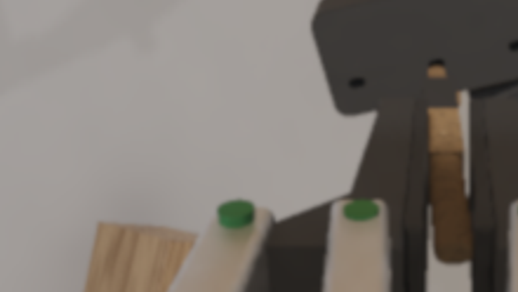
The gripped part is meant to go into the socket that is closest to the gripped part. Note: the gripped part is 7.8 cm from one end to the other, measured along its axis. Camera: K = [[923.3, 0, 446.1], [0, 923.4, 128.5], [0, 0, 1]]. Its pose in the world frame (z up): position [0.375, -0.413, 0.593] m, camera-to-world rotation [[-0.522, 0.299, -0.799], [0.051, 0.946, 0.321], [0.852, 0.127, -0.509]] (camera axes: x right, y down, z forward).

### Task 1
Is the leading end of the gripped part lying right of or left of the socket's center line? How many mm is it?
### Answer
0.1 mm left
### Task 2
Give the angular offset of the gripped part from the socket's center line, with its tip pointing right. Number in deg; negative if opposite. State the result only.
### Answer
-1
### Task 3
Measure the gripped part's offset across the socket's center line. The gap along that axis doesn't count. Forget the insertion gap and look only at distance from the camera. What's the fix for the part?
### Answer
Move it away from the camera.
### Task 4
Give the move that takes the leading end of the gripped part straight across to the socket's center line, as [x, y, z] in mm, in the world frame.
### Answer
[-0.1, 1.2, 0.1]
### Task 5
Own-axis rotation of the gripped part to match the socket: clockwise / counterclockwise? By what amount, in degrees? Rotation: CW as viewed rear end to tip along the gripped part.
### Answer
Can't tell exactly from this view: probably between 4° clockwise and 31° counterclockwise. I'd look again from closer, or from another side.
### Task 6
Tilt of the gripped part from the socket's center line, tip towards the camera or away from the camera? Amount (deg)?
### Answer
1° towards
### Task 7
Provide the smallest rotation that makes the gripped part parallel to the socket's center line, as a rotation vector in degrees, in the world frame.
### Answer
[0, 1, -1]
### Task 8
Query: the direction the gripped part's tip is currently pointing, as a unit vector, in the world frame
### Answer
[-0.83, -0.08, -0.55]
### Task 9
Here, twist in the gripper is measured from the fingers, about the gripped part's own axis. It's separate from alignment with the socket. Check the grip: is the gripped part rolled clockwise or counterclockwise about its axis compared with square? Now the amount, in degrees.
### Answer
Unclear from this view: probably between 13° clockwise and 23° counterclockwise. I'd look again from closer, or from another side.
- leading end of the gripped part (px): [436, 70]
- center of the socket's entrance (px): [436, 64]
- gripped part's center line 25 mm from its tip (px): [440, 113]
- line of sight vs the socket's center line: 19°
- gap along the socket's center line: 7.6 mm
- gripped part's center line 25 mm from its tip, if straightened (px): [438, 111]
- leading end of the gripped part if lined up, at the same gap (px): [437, 75]
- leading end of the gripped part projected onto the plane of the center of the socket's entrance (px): [435, 59]
